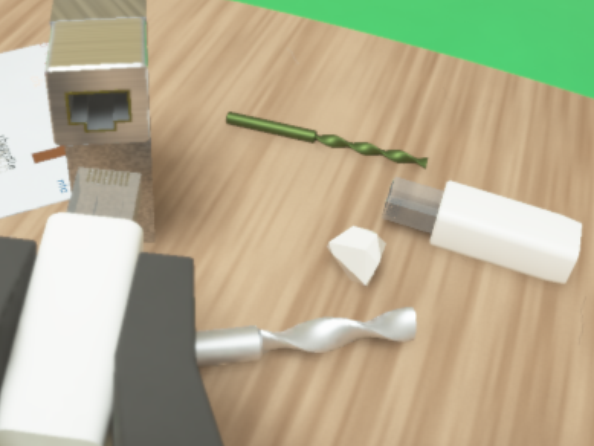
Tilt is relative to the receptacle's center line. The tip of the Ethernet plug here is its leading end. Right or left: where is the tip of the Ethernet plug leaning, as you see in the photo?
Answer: right

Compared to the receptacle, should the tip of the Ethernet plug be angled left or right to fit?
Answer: Left.

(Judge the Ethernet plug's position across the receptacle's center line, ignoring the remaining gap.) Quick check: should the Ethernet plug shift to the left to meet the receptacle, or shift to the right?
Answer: It should shift to the left.

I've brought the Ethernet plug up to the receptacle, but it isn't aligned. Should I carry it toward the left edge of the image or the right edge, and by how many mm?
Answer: The left edge, 3 mm

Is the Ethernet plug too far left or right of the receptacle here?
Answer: right

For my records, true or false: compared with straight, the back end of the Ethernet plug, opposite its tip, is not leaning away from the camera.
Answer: False

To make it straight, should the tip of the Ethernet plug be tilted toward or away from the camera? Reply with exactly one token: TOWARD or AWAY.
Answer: AWAY

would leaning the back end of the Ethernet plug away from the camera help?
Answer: no

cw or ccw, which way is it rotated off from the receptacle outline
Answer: cw

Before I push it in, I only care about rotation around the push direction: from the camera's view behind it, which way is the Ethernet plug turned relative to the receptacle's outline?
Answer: Clockwise

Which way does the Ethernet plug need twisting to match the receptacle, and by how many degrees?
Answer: Counterclockwise, 3.2°
